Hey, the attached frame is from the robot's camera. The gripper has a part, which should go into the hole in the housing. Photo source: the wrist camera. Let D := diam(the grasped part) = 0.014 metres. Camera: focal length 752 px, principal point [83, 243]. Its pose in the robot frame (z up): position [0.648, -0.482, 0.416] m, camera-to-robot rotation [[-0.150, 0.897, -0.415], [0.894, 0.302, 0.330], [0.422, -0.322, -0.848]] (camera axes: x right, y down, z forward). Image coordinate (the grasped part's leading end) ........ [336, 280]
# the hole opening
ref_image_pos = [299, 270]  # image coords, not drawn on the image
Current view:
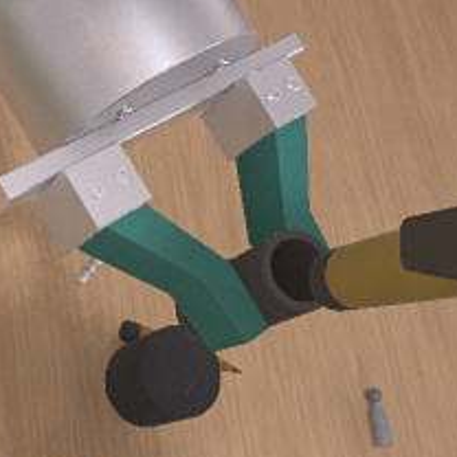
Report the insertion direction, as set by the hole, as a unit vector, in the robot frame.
[-0.06, 0.10, -0.99]
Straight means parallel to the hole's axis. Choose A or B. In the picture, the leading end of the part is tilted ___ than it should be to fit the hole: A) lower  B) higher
B
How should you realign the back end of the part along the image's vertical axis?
Tilt it up
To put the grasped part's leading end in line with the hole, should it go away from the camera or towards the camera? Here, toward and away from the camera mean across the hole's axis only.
Away
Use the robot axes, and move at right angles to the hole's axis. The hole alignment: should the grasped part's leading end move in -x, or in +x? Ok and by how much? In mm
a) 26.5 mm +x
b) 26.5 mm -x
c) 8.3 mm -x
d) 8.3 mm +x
c
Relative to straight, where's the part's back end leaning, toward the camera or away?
It's leaning toward the camera.
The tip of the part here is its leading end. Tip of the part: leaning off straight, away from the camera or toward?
Away
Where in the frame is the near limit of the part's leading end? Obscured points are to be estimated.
[313, 289]
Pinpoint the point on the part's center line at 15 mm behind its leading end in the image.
[371, 272]
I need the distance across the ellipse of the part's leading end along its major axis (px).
54
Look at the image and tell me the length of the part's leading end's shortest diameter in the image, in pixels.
49
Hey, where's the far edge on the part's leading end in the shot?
[358, 271]
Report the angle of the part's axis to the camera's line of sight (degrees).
28
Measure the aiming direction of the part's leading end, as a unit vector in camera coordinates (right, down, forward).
[-0.16, 0.15, 0.98]
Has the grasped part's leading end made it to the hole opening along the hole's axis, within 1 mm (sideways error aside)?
No
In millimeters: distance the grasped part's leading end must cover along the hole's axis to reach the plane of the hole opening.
18.1 mm
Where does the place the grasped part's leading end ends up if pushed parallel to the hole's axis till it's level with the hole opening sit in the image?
[289, 299]
